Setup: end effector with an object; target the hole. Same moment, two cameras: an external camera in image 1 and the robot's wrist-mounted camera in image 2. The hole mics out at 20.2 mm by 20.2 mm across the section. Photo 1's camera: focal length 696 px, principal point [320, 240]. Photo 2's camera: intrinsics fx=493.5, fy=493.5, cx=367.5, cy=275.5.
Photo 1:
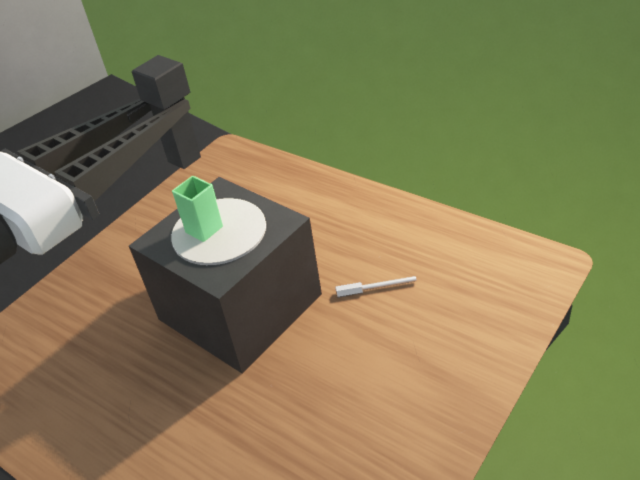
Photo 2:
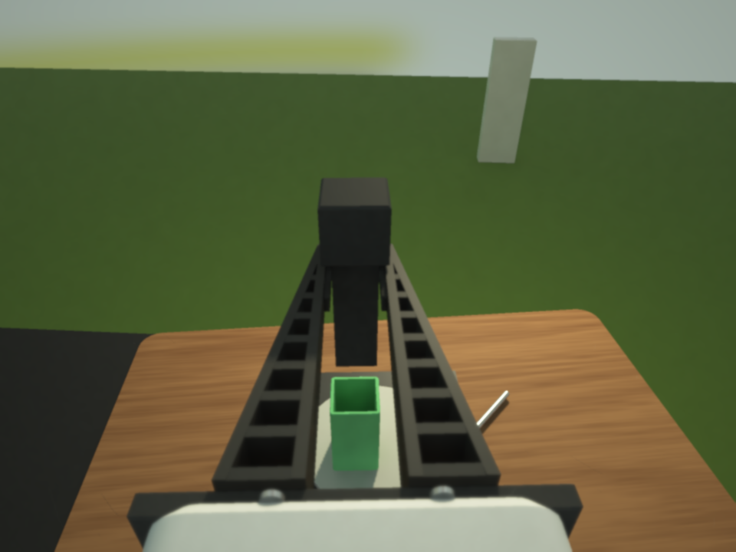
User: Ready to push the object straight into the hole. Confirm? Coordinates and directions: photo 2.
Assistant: Yes. It's lined up and straight, so slide it straight in.

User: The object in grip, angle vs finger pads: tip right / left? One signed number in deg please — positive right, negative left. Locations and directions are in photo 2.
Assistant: 0

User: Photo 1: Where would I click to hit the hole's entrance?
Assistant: [191, 187]

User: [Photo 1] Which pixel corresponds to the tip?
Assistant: [184, 160]

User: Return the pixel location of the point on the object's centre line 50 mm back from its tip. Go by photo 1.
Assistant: [167, 103]

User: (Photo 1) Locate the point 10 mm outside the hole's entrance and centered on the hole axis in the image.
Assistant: [188, 177]

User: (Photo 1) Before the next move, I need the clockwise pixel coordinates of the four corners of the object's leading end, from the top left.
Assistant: [170, 162], [185, 152], [199, 158], [184, 169]

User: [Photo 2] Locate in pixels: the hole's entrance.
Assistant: [354, 394]

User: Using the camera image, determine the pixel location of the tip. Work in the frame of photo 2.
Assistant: [356, 353]

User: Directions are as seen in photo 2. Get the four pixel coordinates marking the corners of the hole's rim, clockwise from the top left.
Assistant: [334, 379], [375, 378], [377, 411], [332, 412]

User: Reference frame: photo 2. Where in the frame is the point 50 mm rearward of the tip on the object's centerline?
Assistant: [355, 259]

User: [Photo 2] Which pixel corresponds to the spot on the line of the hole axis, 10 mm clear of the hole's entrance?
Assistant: [354, 379]

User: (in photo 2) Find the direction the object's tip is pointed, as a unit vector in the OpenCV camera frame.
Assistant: [-0.01, 0.82, 0.57]

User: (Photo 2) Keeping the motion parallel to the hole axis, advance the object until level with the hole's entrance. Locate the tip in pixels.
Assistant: [356, 393]

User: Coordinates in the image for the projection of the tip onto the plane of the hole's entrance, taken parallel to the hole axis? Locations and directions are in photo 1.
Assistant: [193, 187]
